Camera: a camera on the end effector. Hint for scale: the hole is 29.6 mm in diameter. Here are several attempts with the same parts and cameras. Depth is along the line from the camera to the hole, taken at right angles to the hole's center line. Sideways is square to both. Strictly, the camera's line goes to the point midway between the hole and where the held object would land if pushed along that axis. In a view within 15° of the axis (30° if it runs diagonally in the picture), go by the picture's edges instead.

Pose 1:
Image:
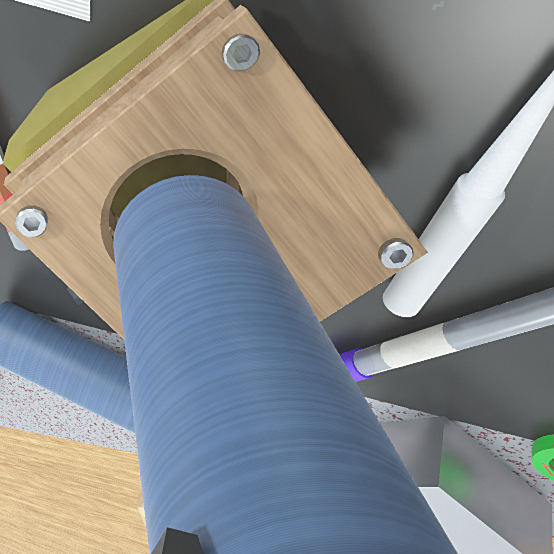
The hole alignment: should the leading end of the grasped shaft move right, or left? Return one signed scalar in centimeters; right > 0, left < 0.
0.00
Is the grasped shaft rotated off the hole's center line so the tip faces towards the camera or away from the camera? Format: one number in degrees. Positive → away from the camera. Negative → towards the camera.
0
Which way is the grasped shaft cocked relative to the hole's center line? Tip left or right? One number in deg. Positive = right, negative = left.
0
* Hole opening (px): (179, 222)

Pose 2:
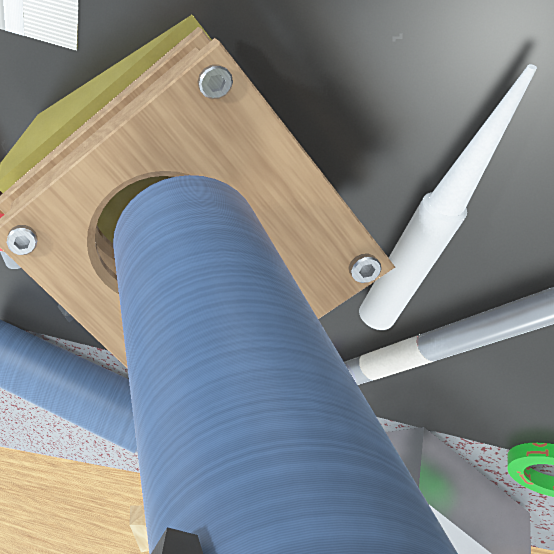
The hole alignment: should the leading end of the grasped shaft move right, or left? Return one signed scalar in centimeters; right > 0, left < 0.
-0.48
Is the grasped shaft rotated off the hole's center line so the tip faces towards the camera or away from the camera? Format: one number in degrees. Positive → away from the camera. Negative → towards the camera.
-1
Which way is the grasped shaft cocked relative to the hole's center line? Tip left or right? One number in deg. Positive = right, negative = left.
1
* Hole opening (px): (161, 240)

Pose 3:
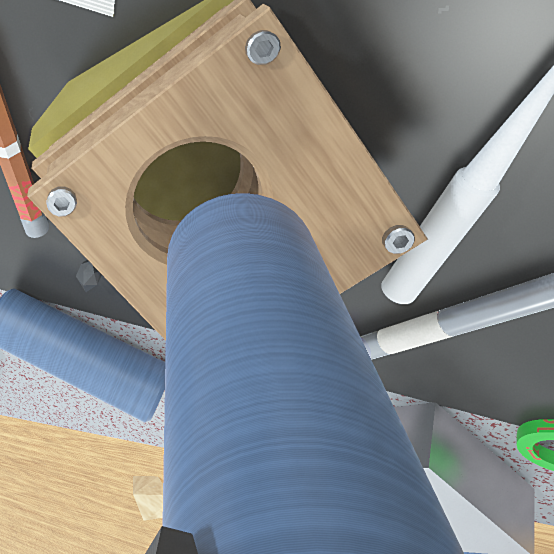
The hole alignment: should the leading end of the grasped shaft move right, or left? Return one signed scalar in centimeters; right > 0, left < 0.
-0.33
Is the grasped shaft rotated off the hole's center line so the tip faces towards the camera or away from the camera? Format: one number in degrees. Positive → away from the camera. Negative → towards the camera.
6
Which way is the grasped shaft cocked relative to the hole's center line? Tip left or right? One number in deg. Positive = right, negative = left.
6
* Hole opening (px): (198, 206)

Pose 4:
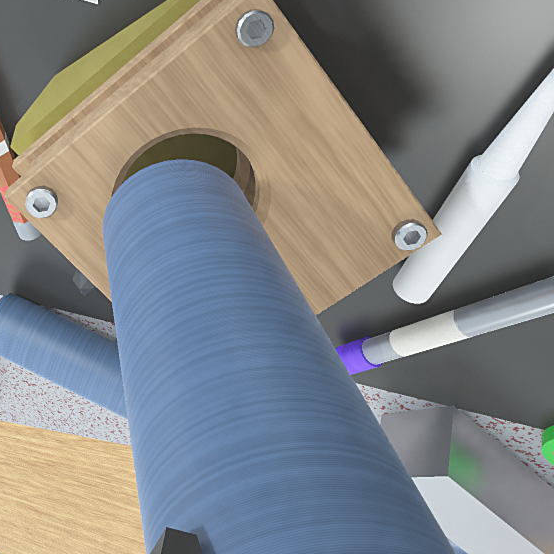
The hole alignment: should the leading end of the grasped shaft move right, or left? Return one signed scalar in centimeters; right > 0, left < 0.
0.44
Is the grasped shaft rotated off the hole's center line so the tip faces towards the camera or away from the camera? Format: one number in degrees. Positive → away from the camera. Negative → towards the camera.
-3
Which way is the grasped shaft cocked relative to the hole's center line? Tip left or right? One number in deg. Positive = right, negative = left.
-1
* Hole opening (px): (190, 203)

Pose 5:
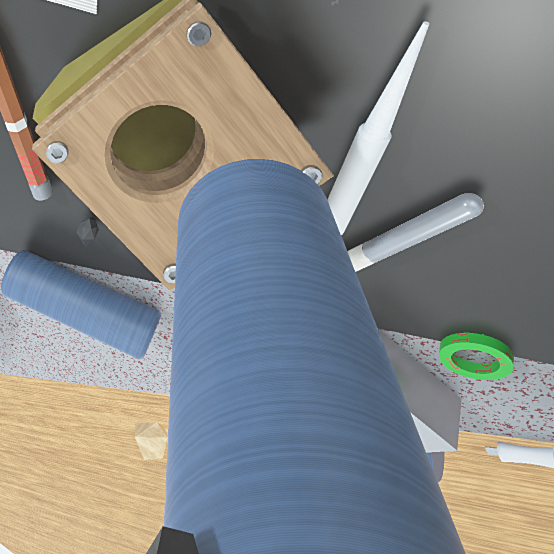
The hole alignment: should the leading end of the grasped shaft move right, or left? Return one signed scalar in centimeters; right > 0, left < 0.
-1.36
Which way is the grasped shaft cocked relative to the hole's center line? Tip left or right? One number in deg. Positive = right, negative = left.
10
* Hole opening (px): (159, 153)

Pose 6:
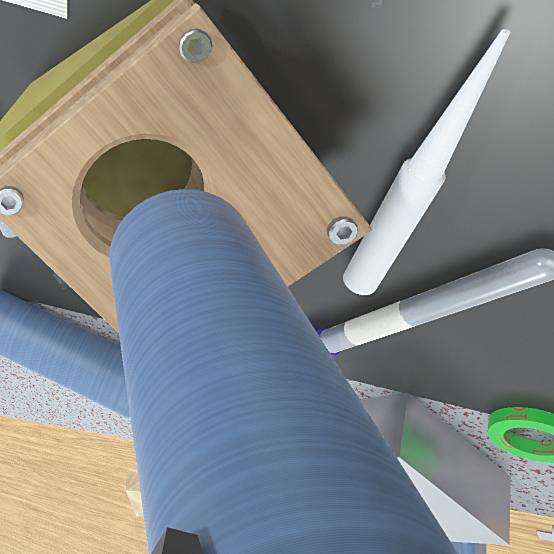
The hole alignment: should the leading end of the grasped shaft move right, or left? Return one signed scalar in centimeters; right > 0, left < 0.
-0.45
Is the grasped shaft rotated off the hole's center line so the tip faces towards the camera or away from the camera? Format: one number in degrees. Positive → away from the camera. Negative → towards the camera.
2
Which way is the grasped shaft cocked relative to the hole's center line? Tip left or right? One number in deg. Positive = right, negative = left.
-1
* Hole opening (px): (143, 202)

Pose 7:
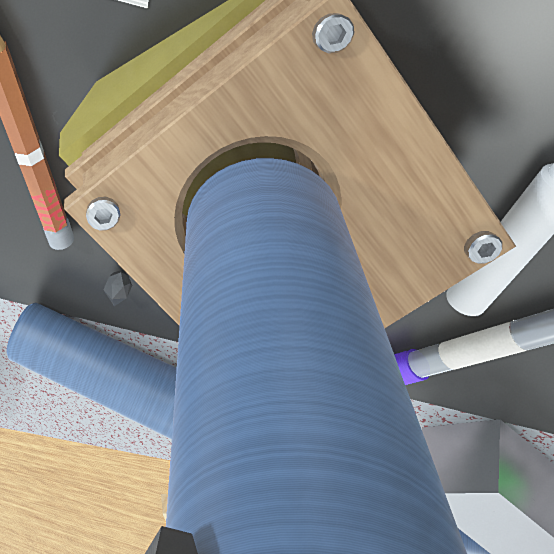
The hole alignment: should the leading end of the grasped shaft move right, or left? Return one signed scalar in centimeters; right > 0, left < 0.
-0.01
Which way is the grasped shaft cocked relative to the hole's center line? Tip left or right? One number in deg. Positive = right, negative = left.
12
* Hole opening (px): (257, 215)

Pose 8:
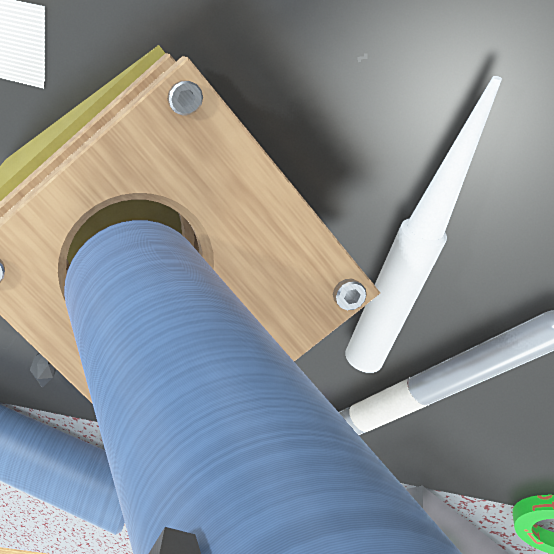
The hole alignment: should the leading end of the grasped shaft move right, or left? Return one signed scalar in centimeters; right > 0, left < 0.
0.19
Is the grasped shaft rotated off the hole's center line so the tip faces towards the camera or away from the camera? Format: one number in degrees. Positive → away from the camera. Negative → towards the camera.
-3
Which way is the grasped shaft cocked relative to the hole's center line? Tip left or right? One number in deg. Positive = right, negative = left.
-3
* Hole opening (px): (136, 268)
